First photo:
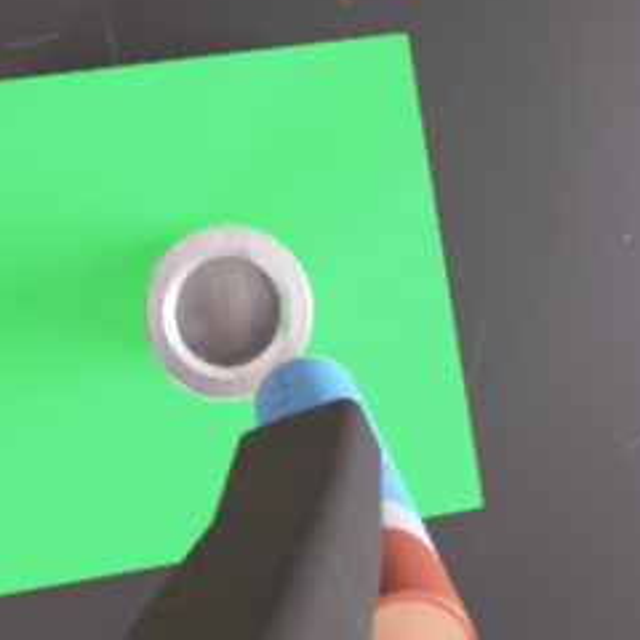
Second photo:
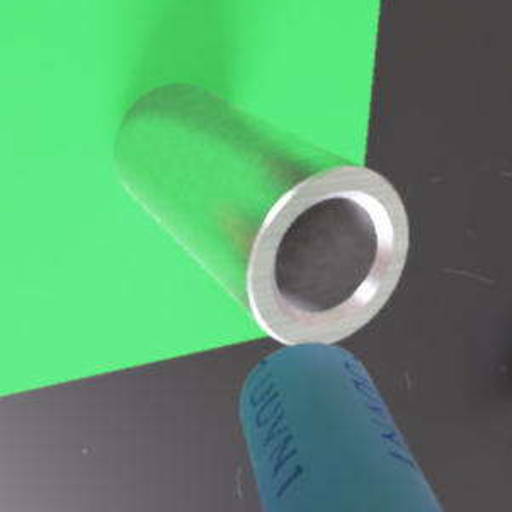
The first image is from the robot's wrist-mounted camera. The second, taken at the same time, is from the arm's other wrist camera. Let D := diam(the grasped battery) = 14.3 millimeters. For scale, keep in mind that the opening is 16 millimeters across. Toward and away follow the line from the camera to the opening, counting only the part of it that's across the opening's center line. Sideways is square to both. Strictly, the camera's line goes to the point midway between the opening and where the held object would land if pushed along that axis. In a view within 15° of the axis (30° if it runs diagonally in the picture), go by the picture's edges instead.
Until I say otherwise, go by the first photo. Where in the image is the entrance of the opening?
(228, 311)
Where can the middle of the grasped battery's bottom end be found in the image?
(304, 405)
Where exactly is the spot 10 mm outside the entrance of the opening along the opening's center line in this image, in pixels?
(232, 316)
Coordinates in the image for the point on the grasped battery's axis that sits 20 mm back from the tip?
(334, 486)
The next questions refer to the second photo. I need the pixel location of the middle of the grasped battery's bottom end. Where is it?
(305, 399)
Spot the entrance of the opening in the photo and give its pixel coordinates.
(333, 260)
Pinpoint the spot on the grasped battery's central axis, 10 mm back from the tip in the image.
(332, 469)
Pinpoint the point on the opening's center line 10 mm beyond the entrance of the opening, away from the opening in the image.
(385, 297)
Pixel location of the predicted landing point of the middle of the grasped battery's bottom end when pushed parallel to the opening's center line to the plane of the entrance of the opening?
(244, 334)
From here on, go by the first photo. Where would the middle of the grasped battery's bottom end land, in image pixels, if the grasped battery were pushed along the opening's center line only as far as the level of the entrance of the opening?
(292, 392)
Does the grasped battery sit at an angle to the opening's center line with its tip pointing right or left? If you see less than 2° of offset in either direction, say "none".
Left
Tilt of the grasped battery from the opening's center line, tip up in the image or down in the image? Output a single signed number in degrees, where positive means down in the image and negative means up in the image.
-19
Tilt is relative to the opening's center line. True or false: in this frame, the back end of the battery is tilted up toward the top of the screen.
False
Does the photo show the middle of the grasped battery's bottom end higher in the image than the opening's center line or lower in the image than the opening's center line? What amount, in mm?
11.3 mm lower
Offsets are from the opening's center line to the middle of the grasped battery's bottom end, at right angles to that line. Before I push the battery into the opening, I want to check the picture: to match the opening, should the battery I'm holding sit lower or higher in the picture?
higher
